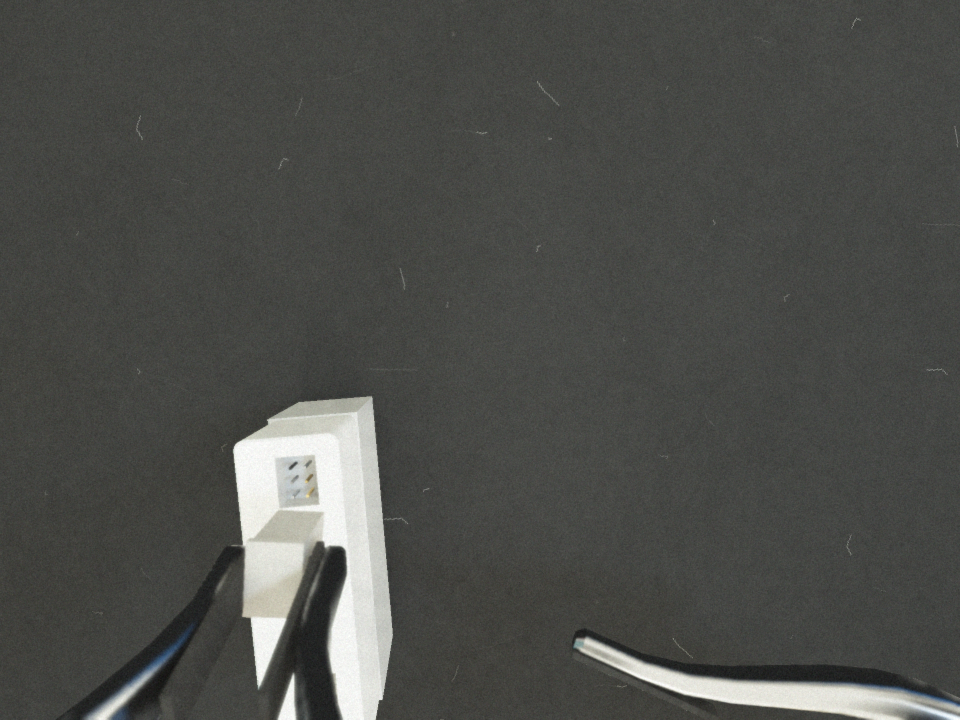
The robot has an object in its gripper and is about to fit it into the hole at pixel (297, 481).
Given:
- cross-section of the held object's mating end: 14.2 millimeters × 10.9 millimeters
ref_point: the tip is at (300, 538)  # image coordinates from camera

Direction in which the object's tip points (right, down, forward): [-0.06, -0.06, 1.00]
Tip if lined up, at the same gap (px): (269, 511)
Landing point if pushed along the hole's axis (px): (322, 504)
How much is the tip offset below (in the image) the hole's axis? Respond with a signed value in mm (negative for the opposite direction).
7
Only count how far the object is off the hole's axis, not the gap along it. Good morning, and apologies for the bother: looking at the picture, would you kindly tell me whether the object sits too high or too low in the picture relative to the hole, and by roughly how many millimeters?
Too low, by 7 mm
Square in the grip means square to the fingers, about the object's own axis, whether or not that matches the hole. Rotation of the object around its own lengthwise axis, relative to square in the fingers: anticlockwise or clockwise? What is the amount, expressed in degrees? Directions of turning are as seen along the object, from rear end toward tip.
Clockwise, 3.5°
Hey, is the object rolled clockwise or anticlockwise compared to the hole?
Clockwise
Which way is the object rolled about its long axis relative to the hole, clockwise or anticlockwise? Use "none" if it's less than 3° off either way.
Clockwise
